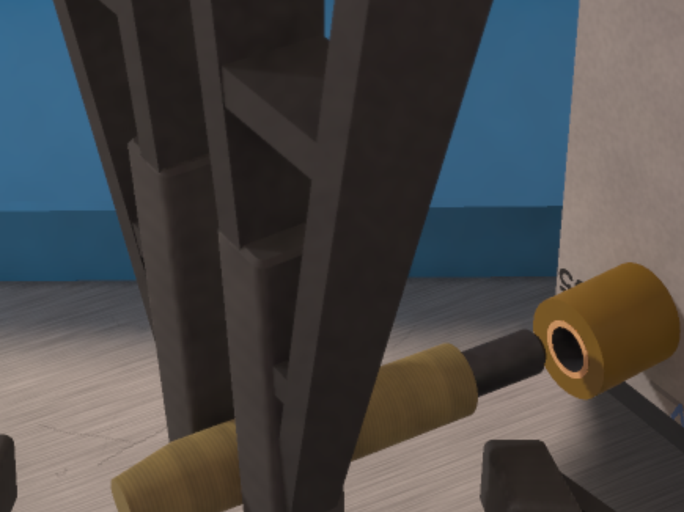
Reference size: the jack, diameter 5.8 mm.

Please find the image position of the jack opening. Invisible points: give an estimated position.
[567, 349]
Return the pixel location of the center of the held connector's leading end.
[536, 349]
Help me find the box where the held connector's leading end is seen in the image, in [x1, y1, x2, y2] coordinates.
[526, 333, 546, 365]
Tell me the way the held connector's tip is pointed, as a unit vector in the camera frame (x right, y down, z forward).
[0.85, -0.34, 0.40]
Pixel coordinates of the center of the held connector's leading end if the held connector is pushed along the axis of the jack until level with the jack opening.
[569, 333]
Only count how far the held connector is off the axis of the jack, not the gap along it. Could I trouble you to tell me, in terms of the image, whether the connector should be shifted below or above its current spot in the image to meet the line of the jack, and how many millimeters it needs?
Below, 1.6 mm
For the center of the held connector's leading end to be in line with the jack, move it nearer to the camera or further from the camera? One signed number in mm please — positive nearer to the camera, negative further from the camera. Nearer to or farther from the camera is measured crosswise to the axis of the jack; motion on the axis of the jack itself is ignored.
-1.8
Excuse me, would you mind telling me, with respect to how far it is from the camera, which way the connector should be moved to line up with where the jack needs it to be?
Farther from the camera
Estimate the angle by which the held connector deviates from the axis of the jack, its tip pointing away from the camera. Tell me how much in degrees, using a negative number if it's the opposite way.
-1
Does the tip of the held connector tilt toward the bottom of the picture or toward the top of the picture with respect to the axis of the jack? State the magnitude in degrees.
5 degrees down
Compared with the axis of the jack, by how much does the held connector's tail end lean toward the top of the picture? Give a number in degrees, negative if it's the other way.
5
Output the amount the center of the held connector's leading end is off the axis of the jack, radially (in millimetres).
2.4
